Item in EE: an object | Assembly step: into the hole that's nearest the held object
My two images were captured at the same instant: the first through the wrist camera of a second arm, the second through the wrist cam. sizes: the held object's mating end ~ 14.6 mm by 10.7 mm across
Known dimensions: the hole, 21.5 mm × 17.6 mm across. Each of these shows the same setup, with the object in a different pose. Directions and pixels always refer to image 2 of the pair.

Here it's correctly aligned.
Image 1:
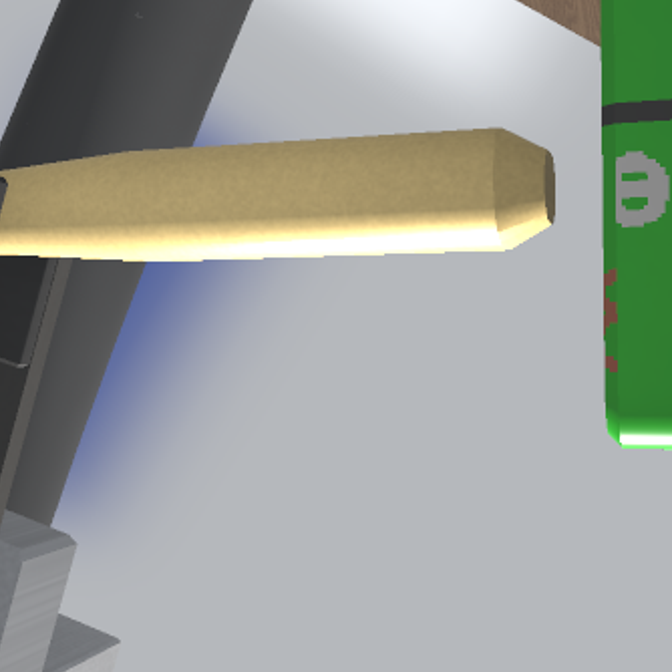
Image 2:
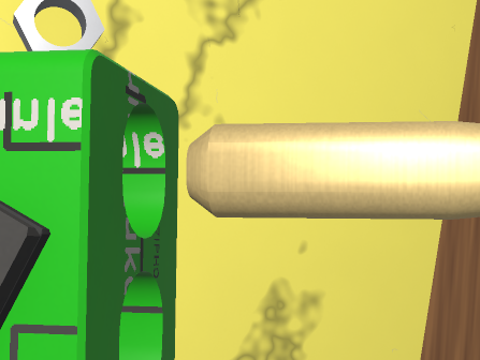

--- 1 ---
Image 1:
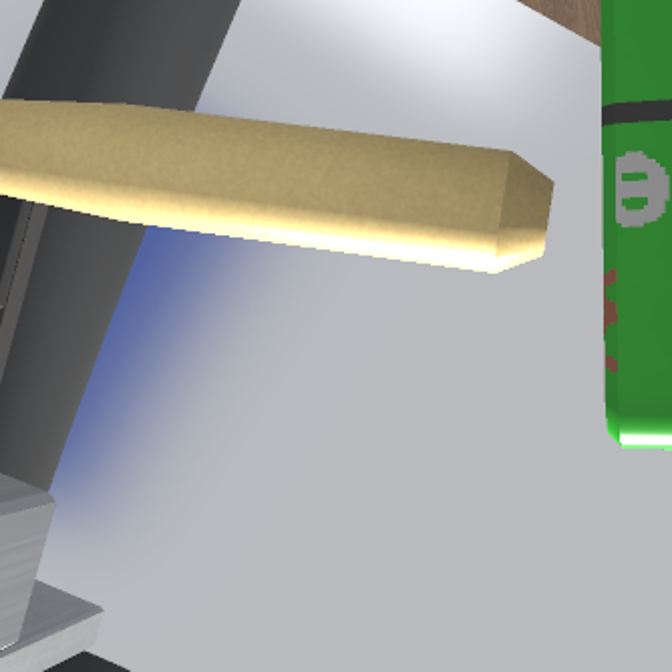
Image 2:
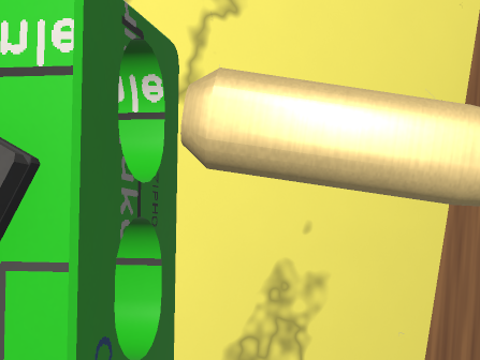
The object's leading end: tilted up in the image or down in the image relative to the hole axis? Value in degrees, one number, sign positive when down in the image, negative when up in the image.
-9
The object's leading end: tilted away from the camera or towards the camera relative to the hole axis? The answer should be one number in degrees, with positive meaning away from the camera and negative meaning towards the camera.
-8
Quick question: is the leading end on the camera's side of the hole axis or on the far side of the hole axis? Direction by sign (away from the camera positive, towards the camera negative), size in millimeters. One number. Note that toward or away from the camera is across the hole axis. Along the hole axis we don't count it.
-3.1
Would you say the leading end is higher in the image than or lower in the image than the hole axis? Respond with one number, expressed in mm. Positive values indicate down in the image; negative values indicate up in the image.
+0.6
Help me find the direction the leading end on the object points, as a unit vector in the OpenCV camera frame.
[-0.99, -0.15, -0.01]

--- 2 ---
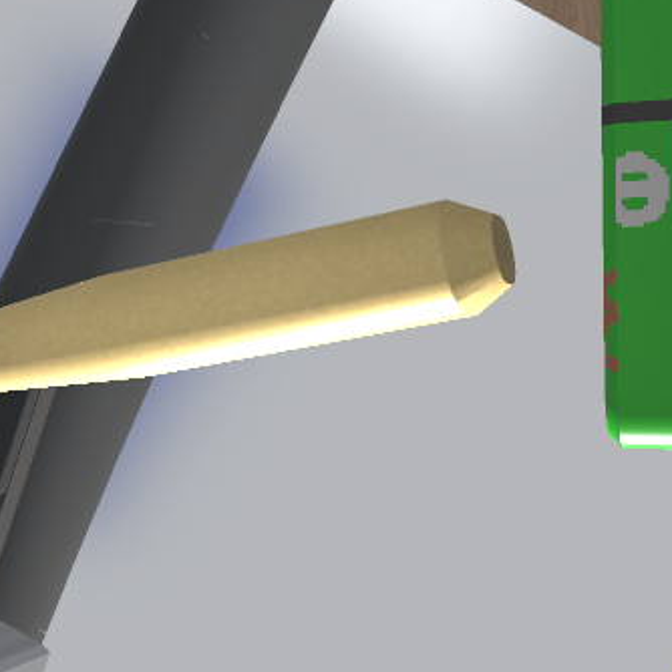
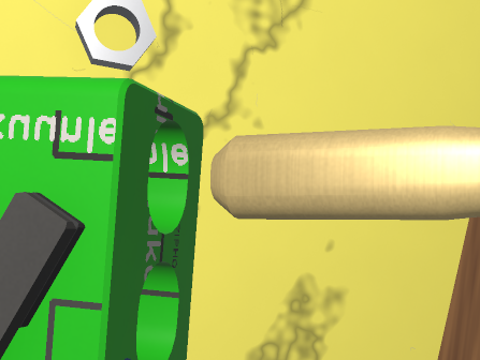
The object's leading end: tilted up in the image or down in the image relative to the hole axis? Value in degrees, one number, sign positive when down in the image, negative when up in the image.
+4
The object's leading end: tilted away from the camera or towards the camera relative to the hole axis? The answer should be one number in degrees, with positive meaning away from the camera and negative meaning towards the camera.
+9
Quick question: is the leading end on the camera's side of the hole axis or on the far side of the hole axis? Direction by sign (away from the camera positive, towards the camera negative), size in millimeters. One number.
-5.4
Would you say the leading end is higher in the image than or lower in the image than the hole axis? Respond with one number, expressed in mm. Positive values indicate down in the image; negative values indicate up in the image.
-0.4
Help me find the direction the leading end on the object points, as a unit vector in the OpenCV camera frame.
[-0.93, -0.01, 0.38]
